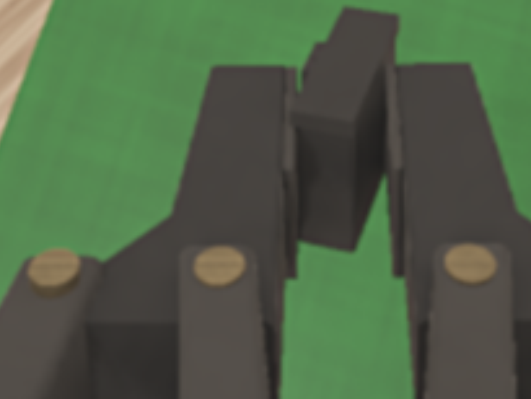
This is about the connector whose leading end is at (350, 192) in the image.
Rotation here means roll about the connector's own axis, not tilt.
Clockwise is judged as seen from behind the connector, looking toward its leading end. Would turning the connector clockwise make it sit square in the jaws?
no
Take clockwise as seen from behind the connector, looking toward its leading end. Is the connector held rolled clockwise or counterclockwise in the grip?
clockwise
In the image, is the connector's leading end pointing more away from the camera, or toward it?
away
